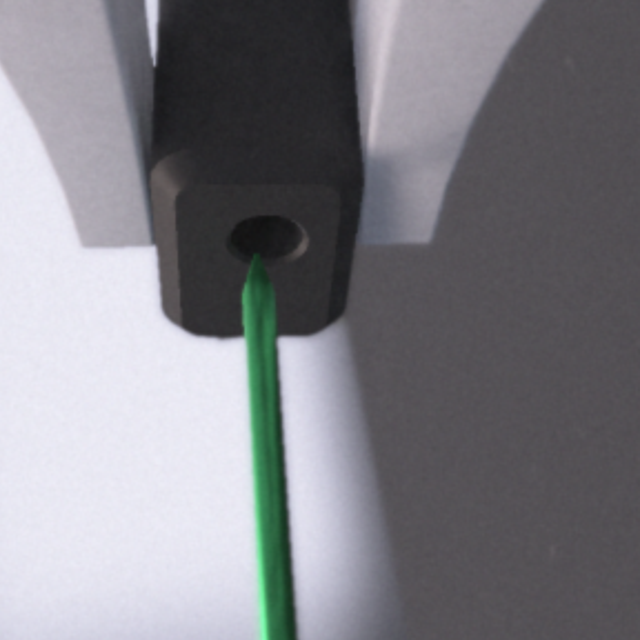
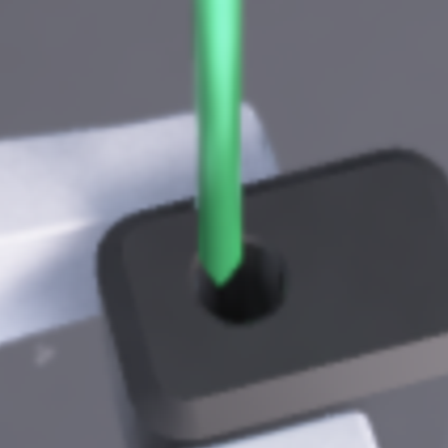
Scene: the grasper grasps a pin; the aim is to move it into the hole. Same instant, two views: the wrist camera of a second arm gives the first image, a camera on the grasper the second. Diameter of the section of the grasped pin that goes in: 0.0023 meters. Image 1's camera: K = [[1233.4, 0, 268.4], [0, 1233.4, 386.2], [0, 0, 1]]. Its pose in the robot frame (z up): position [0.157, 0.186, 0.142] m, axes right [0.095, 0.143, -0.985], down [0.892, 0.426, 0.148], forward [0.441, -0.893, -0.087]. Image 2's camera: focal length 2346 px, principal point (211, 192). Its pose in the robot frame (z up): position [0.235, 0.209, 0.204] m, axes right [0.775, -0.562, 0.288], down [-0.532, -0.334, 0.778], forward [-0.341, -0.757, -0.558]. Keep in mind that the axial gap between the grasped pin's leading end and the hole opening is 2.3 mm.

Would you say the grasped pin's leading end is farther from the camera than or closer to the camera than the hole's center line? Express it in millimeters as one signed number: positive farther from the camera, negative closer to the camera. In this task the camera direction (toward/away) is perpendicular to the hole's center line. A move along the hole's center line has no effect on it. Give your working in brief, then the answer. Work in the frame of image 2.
Image 2: tip at (219, 281), hole at (238, 279)
Image 1: tip at (256, 254), hole at (267, 241)
Let g be the gap along the axis, d the offset away from image 2's camera, and s the offset to the right in image 2
s ≈ -1.1 mm
In image 2 it looks -0.1 mm out along the axis: 0.41 g + 0.91 d + 0.01 s = -0.1
In image 1 it looks 0.9 mm out along the axis: 0.79 g + 0.18 d + 0.59 s = 0.9
Solving: g = 2.2 mm, d = -1.1 mm
Final answer: -1.1
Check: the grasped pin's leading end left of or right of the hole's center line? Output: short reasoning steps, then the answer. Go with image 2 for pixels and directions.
Tip at (219, 281), hole at (238, 279)
Gap along the axis ≈ 2.3 mm
Pushed straight in, it lands at (220, 297)
Its miss has a component of 19.2 px left
Scale that way ≈ 17.19 px/mm
Offset = 19.2 / 17.19 = 1.1 mm
Final answer: left
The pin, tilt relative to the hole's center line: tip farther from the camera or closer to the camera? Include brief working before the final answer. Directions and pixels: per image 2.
Tip at (219, 281)
20 mm back along its center line: (217, 102)
If it were straight, that would be at (216, 114)
The difference has a component of 12.2 px farther from the camera
At about 17.9 px/mm, that's 12.2 / 17.9 = 0.7 mm
Its tail end leans asin(0.7 / 20) = 2° that way, so its tip points closer to the camera
Final answer: closer
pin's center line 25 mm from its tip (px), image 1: (276, 591)
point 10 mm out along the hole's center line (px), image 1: (270, 358)
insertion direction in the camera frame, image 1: [-0.02, -0.85, 0.52]
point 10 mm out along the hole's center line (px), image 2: (238, 203)
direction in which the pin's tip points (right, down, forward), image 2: [0.01, 0.47, 0.88]
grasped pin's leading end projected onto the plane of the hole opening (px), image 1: (256, 229)
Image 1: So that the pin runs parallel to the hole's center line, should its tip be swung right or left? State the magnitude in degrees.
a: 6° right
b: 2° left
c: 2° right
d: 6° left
c
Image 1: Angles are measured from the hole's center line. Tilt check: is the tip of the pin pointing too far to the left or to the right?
left
